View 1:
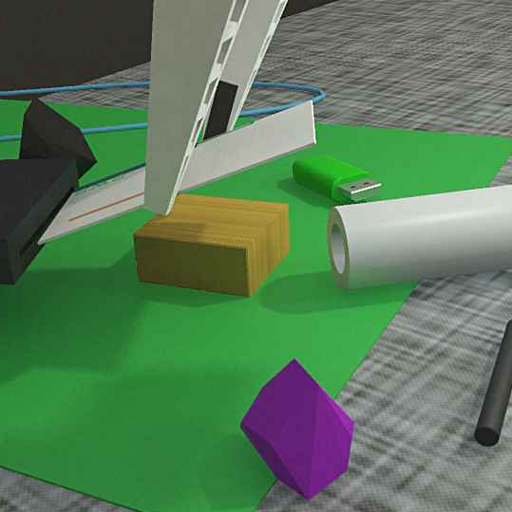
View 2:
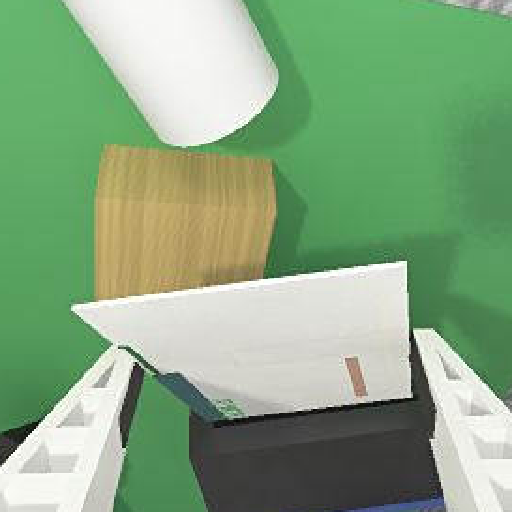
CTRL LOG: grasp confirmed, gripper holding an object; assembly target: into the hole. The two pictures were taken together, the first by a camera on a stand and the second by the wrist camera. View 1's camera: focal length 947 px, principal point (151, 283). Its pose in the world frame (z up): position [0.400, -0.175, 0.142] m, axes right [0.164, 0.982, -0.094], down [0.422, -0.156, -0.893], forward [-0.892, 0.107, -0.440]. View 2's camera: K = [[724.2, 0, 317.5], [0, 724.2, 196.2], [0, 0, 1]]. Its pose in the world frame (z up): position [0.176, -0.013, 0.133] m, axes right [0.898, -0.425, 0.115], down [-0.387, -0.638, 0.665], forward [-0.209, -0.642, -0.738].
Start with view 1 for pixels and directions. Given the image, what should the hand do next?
Tilt the object's back end 18.9° toward the bottom of the picture, pivoting on its tip. Turn it 3.1° anticlockwise, as seen from its back end. Shift the object 1.3 mm toward the bottom of the picture and 1.9 mm toward the viewer. Then guide it straight in.
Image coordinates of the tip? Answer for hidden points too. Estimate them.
(58, 214)
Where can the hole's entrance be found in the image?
(48, 218)
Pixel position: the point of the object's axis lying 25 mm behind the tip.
(128, 188)
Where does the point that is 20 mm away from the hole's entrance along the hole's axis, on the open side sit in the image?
(108, 218)
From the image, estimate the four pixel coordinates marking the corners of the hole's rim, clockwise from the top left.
(73, 185), (73, 190), (20, 257), (19, 251)
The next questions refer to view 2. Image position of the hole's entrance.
(317, 410)
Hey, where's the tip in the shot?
(308, 408)
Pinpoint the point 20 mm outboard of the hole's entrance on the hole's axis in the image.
(312, 367)
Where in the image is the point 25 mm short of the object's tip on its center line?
(293, 383)
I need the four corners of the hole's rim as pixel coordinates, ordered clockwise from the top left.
(214, 420), (418, 393), (419, 400), (214, 428)
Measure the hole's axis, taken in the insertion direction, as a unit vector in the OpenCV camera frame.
[0.06, 0.74, 0.67]
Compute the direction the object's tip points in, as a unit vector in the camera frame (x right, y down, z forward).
[0.12, 0.48, 0.87]
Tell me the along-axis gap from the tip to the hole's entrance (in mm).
2.6
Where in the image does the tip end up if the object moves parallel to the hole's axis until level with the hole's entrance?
(308, 413)
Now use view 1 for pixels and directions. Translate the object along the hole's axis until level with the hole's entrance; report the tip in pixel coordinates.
(50, 214)
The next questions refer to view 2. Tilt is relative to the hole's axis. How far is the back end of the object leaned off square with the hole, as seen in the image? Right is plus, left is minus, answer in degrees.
-5.8°
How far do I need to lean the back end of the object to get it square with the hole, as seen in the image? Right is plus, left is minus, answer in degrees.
5.8°
